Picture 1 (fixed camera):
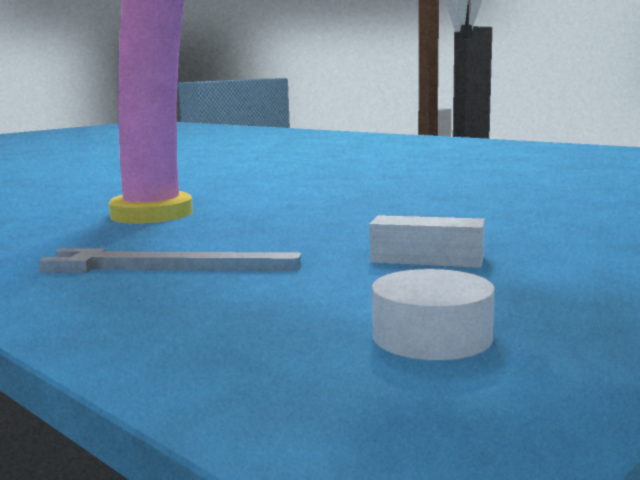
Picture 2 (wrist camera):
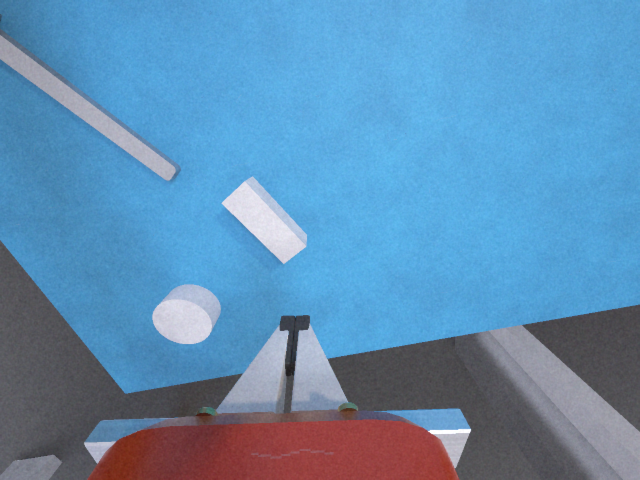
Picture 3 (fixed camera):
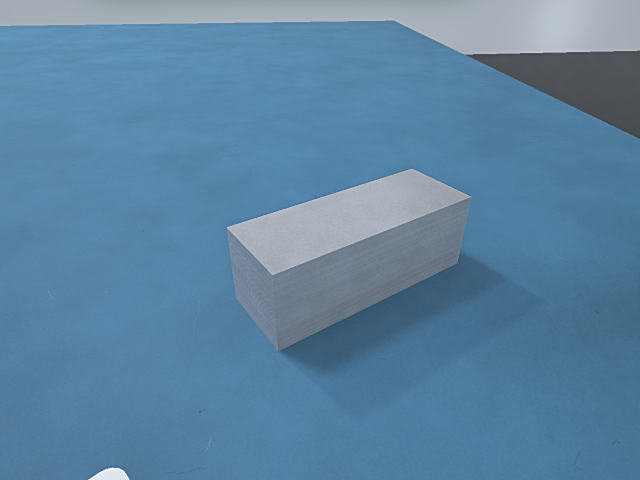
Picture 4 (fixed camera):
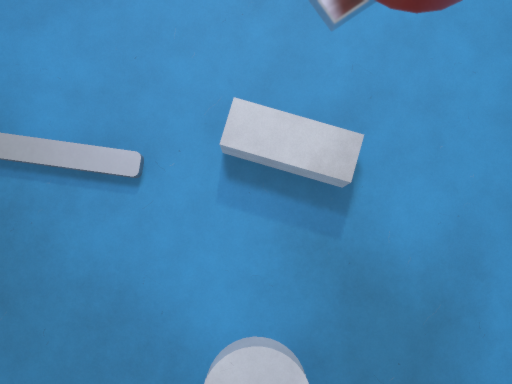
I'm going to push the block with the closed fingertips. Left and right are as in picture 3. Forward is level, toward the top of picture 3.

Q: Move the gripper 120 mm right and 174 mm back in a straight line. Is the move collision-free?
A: Yes
